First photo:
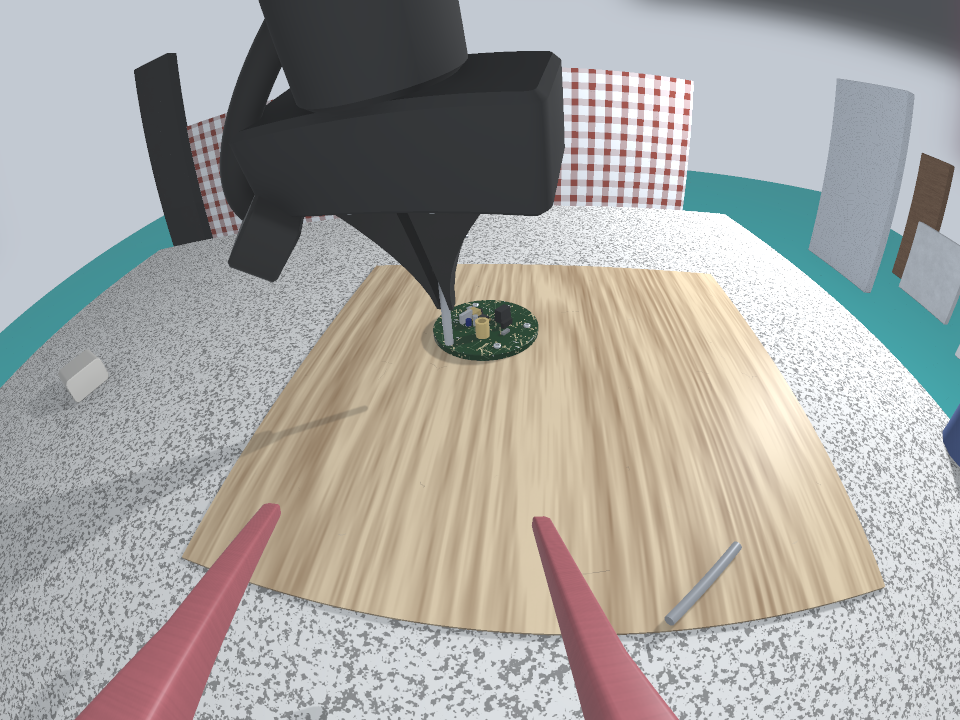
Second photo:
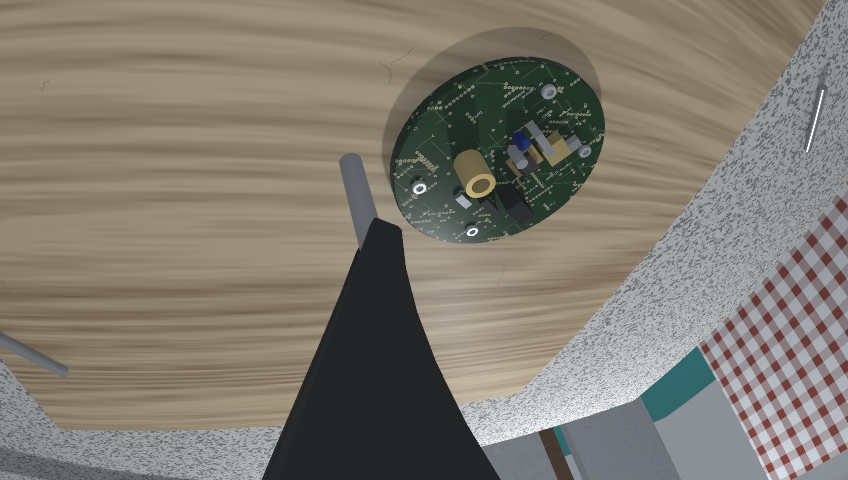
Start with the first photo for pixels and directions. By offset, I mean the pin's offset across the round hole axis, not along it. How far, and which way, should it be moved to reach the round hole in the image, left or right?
20.1 mm right
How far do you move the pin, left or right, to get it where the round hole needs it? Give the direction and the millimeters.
20.1 mm right
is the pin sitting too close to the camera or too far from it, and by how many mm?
too close to the camera, 38.1 mm
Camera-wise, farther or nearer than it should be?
Nearer
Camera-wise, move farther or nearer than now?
Farther
